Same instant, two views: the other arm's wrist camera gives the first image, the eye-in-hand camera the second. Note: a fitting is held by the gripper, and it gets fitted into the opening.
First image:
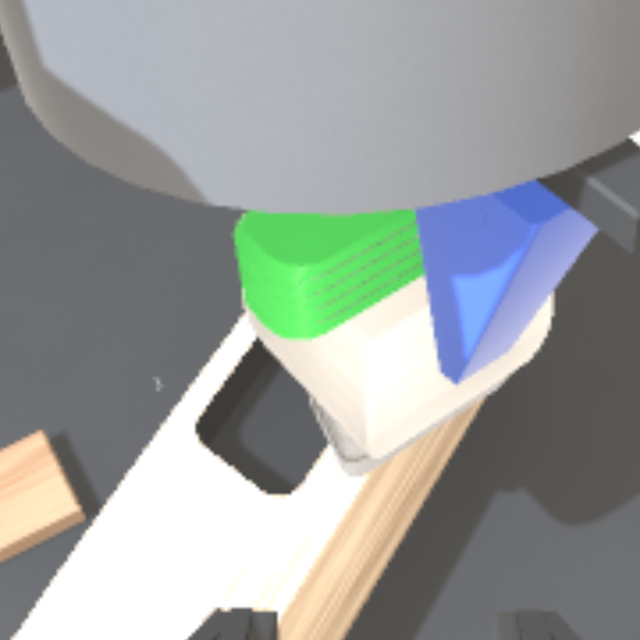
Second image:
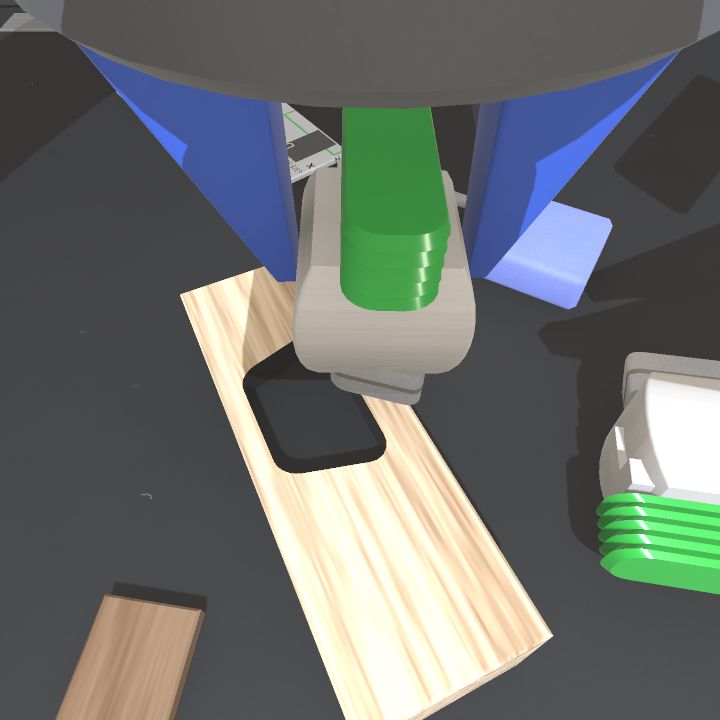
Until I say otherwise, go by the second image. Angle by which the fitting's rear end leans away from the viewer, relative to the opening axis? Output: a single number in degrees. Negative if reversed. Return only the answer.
+1
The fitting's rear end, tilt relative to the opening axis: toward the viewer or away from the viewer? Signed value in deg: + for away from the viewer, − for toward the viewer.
+1
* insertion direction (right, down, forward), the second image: [0.02, 0.59, 0.80]
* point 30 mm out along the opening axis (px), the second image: (292, 313)
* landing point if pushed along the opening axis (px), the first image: (399, 407)
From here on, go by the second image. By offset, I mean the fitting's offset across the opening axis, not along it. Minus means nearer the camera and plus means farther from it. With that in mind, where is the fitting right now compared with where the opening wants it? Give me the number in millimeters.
+11.9 mm
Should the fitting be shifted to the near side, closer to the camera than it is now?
Yes
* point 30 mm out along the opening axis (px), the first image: (258, 273)
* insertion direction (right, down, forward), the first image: [0.06, 0.49, 0.87]
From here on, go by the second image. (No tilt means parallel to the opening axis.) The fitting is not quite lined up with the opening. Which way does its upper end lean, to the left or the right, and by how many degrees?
To the right, 3°
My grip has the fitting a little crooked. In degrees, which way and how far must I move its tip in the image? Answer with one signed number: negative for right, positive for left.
-3°
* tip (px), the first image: (398, 395)
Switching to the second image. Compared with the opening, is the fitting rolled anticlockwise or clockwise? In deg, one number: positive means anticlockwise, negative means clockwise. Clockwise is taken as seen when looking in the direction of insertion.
-25
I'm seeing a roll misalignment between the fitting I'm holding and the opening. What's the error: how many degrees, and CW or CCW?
25° CW
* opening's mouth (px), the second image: (307, 403)
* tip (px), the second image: (373, 346)
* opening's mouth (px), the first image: (286, 395)
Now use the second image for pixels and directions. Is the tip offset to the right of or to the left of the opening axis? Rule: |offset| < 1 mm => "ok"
right
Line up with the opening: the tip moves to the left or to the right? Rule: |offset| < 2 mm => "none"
left
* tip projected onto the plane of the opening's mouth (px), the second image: (373, 354)
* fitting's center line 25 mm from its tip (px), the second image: (380, 264)
